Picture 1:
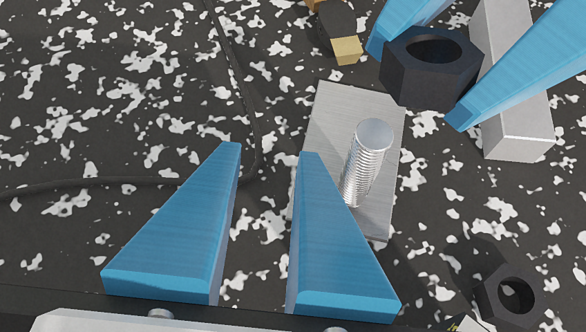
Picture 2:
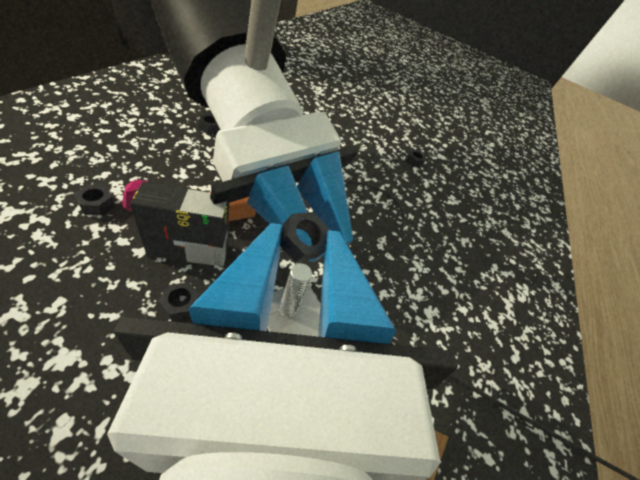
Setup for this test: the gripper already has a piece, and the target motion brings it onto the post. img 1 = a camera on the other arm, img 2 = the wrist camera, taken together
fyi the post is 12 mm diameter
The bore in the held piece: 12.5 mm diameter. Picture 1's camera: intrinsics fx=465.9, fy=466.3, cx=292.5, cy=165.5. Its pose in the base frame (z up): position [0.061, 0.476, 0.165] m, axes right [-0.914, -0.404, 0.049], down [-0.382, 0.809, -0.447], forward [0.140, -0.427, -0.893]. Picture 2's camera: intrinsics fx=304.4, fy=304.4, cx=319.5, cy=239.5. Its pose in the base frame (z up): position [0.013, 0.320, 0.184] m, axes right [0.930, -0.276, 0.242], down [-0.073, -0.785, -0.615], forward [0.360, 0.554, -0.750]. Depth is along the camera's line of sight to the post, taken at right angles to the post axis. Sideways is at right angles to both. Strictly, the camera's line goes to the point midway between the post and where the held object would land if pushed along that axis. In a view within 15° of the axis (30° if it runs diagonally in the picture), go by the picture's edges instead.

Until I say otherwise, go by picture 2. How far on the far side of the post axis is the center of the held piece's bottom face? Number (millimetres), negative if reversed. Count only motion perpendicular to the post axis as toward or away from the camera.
-3
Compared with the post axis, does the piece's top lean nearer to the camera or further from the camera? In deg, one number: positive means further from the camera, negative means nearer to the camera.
-9
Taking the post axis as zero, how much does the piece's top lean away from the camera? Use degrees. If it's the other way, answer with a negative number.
-9
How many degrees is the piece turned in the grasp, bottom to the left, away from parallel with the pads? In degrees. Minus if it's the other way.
22
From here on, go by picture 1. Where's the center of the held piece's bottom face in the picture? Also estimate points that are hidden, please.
[424, 86]
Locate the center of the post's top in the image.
[374, 133]
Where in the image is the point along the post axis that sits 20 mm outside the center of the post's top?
[390, 94]
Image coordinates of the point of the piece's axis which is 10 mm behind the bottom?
[433, 49]
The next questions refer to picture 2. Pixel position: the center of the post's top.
[301, 272]
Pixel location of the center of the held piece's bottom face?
[299, 241]
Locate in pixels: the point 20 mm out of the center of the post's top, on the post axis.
[309, 250]
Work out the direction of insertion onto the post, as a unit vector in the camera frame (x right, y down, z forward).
[-0.24, 0.62, 0.75]
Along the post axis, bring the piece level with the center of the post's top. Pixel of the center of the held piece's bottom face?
[289, 273]
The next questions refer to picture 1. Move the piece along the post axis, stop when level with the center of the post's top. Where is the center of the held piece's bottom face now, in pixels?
[396, 143]
